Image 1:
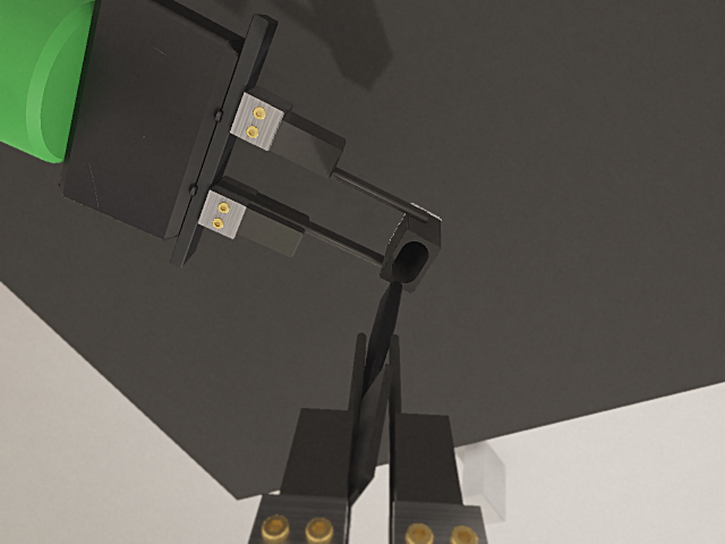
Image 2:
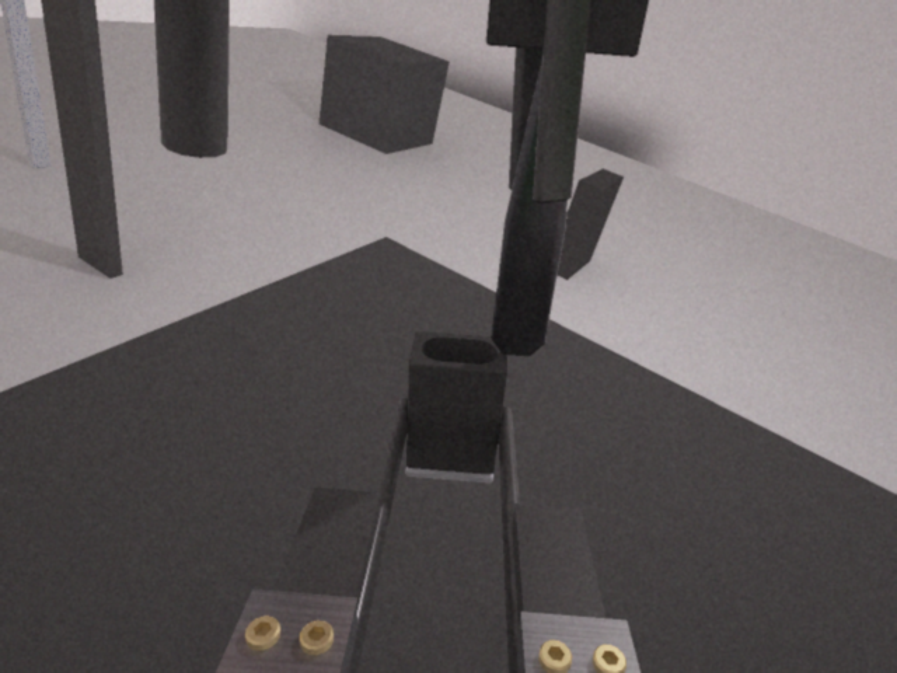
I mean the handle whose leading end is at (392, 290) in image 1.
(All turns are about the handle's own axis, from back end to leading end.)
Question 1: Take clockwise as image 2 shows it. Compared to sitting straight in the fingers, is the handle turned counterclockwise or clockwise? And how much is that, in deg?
clockwise, 25°
